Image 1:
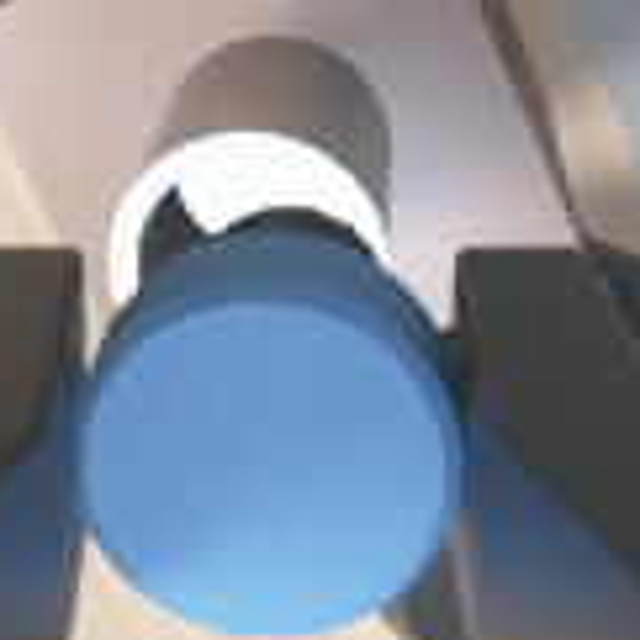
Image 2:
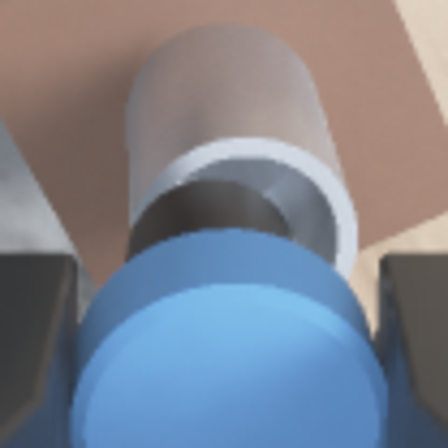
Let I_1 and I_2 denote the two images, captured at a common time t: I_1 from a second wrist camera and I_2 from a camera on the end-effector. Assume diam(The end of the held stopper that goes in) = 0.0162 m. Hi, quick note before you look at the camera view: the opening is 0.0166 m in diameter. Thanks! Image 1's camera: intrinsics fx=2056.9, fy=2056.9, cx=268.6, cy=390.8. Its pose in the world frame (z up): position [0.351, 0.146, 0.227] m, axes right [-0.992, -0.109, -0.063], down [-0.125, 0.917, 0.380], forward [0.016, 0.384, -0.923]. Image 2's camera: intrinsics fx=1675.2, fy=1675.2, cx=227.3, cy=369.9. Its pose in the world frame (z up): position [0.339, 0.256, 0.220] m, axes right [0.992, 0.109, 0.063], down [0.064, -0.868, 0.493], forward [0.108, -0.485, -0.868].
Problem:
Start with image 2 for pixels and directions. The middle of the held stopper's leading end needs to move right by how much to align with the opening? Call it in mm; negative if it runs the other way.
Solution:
+3.1
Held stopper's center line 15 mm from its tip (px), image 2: (220, 340)
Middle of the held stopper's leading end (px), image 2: (210, 256)
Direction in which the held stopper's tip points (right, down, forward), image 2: [-0.06, -0.49, 0.87]
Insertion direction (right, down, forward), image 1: [0.06, -0.38, 0.92]
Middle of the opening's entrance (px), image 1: (248, 268)
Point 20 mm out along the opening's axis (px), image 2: (263, 355)
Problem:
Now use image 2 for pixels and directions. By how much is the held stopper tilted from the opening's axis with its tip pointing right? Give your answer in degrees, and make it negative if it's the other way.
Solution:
0.0
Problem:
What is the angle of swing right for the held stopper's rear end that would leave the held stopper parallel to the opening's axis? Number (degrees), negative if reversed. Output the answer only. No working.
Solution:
0.0
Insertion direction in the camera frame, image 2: [-0.06, -0.49, 0.87]
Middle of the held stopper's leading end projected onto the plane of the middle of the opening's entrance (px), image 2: (207, 235)
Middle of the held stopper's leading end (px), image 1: (290, 301)
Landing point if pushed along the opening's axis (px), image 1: (293, 281)
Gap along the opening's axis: 4.2 mm
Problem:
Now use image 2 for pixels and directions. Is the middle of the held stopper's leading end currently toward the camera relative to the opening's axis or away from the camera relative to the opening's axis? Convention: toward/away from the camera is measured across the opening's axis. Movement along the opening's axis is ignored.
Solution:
Toward
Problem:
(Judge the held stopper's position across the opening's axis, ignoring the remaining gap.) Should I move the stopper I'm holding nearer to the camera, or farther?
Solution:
I should move it farther.
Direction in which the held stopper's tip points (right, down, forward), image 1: [0.06, -0.38, 0.92]
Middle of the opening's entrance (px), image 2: (244, 244)
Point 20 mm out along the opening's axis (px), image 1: (225, 371)
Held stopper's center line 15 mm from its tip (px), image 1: (277, 381)
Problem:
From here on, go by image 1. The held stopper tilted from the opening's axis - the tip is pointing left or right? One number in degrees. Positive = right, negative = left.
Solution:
0.0
